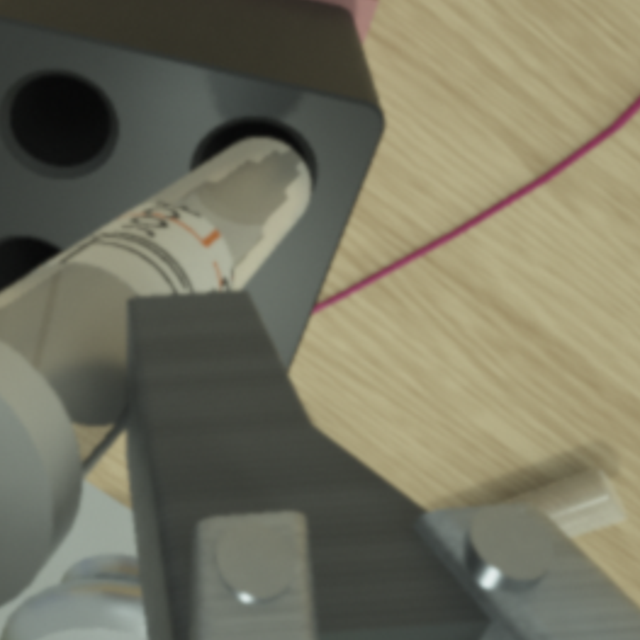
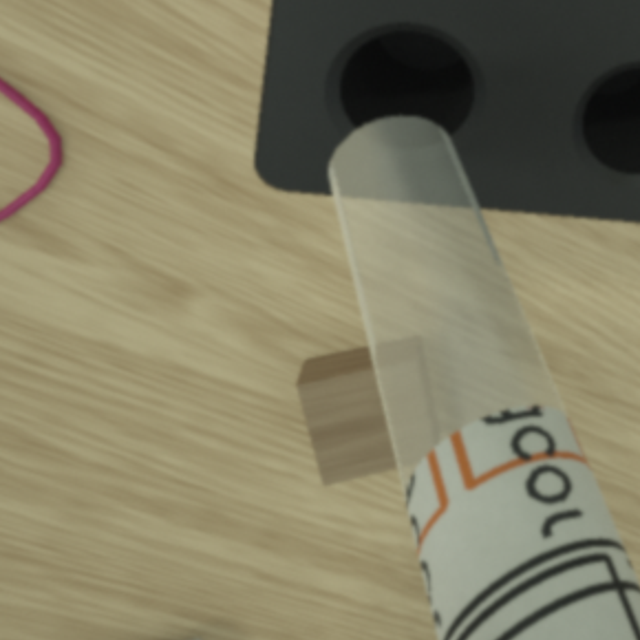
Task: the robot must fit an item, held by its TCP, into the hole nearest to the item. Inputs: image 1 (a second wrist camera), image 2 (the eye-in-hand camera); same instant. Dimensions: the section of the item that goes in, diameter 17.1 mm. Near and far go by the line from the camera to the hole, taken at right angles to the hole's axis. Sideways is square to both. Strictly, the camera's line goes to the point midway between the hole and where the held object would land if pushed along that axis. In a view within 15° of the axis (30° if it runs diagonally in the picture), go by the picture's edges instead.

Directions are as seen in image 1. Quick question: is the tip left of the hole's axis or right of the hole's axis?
right
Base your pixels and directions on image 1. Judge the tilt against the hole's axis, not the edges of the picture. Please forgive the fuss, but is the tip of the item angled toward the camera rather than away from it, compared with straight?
No
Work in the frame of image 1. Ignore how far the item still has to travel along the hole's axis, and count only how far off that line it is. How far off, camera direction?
5.3 mm too close to the camera.
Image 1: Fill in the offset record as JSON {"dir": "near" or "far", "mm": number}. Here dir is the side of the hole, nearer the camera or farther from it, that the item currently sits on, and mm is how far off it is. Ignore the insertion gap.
{"dir": "near", "mm": 5.3}
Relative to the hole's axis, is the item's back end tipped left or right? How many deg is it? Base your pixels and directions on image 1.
left, 13°
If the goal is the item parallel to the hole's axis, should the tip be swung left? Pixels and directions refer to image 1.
yes
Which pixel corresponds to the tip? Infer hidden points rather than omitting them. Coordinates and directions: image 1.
(262, 184)
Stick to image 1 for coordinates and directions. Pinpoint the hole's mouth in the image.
(252, 172)
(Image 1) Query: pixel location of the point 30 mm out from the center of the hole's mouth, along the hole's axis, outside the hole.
(253, 258)
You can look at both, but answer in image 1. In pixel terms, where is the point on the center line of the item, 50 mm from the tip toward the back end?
(174, 261)
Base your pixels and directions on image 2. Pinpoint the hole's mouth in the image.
(407, 94)
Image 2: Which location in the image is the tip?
(392, 160)
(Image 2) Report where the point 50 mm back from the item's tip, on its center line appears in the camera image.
(484, 438)
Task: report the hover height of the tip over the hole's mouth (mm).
14.3 mm
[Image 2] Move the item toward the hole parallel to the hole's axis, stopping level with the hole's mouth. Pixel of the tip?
(401, 126)
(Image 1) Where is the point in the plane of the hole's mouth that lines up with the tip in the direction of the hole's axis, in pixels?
(261, 148)
